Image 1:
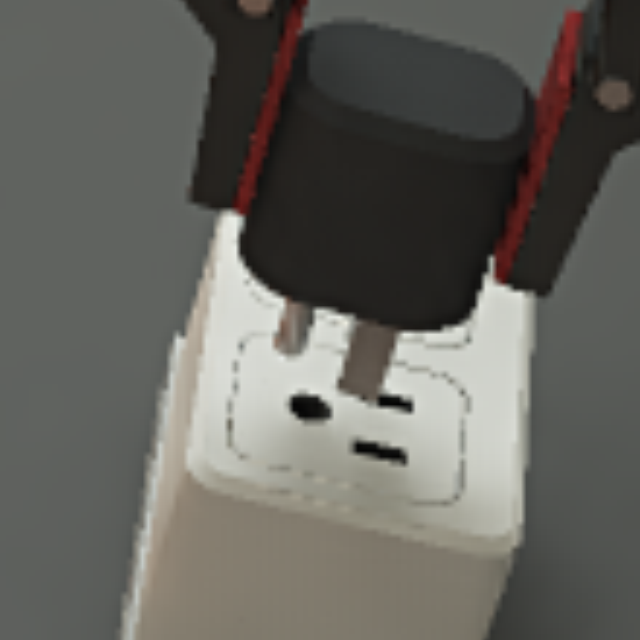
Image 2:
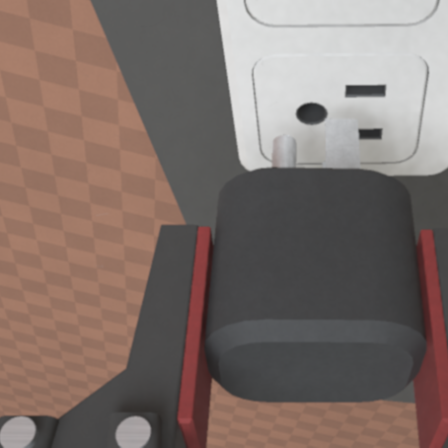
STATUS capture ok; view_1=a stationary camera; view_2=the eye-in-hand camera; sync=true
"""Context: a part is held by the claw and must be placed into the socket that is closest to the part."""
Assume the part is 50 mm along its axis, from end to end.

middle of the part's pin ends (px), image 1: (326, 361)
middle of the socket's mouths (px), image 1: (348, 417)
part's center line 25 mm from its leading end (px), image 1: (370, 224)
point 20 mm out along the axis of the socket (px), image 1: (383, 310)
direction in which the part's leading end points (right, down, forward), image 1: [-0.17, 0.76, 0.63]
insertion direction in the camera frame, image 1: [-0.17, 0.76, 0.63]
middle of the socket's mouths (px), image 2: (339, 113)
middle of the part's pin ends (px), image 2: (313, 141)
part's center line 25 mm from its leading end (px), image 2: (314, 244)
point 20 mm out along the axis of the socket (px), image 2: (342, 188)
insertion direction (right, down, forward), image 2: [-0.02, -0.80, 0.60]
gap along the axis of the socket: 0.9 cm
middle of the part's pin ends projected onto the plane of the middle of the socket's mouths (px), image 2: (313, 111)
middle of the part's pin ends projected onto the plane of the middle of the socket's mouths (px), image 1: (312, 405)
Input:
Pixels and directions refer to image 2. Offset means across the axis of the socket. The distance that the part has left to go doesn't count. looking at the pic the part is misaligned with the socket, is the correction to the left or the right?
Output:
to the right
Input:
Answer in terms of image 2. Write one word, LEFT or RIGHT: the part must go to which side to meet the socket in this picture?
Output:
RIGHT
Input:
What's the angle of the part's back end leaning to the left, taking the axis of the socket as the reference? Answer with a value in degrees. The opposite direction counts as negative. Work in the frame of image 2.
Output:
0
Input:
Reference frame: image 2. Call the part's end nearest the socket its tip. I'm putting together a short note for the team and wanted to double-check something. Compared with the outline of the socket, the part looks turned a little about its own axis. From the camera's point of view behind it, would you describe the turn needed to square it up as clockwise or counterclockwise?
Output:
Counterclockwise
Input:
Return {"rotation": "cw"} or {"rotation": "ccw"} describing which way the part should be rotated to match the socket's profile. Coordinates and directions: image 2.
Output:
{"rotation": "ccw"}
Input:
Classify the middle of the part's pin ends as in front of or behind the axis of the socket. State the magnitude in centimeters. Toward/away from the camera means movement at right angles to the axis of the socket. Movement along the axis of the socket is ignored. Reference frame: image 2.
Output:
0.1 cm in front
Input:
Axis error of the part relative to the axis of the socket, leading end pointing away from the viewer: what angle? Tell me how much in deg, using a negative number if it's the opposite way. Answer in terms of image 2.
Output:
0
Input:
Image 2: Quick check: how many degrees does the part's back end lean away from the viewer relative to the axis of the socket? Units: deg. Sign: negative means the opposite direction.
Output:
0
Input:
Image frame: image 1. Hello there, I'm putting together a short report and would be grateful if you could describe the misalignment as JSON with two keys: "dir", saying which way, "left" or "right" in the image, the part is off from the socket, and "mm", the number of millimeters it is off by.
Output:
{"dir": "left", "mm": 6}
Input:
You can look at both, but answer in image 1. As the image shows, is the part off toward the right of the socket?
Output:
No
